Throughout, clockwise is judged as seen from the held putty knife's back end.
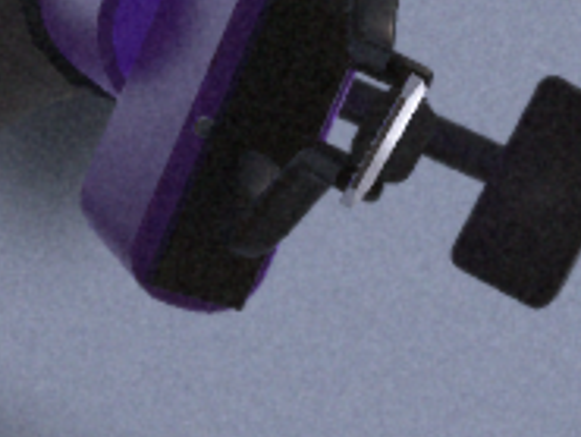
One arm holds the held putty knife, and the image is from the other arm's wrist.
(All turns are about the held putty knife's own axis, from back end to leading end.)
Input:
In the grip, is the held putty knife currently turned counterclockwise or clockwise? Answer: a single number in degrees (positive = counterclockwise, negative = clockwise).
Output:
5

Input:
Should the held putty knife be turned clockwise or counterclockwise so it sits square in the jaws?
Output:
Clockwise
